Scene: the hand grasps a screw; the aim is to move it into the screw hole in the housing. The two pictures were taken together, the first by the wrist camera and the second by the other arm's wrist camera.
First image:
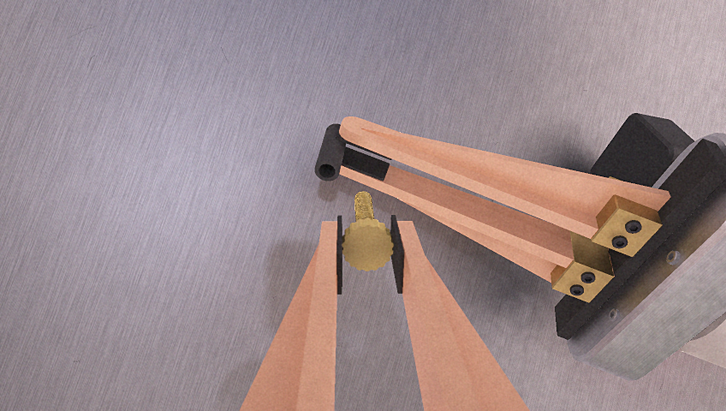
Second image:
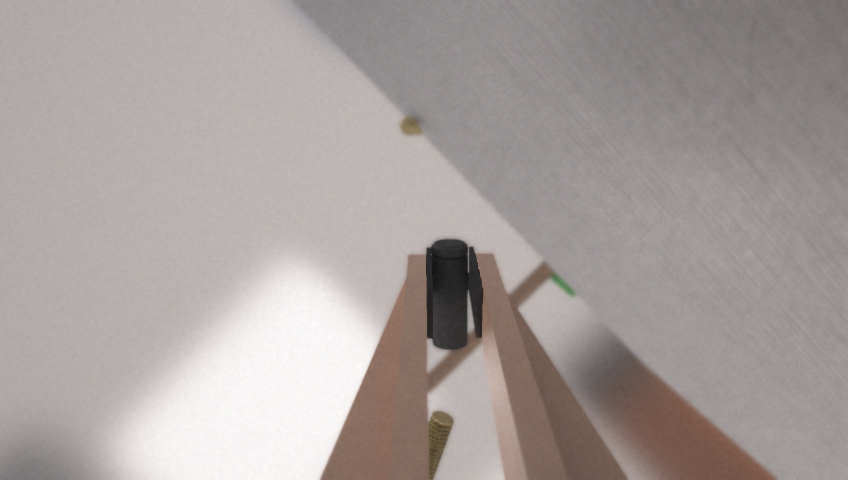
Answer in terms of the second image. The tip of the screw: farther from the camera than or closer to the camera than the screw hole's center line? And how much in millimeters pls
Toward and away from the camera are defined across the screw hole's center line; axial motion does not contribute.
14.5 mm closer
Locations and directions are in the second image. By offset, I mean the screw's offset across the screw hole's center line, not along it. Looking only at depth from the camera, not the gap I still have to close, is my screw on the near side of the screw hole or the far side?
It's on the near side.
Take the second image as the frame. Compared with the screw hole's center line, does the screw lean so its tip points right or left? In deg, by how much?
18° right
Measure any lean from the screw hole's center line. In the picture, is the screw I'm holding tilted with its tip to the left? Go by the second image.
No
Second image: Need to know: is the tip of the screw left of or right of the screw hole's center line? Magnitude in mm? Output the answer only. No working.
1.8 mm left
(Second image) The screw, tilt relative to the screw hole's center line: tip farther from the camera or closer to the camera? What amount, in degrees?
3° farther
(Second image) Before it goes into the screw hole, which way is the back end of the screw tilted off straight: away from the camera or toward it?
The back end is tilted 3° toward the camera.
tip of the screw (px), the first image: (363, 198)
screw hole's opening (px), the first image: (326, 171)
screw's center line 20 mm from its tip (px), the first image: (365, 222)
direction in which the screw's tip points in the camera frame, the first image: [-0.04, -0.38, 0.92]
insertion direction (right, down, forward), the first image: [0.10, -0.64, 0.77]
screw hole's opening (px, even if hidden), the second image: (449, 342)
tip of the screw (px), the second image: (443, 416)
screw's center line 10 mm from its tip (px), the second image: (430, 452)
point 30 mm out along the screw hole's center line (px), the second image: (450, 443)
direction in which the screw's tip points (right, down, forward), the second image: [0.30, -0.93, -0.19]
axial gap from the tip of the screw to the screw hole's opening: 12.8 mm
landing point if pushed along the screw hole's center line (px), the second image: (442, 368)
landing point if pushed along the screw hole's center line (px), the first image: (366, 176)
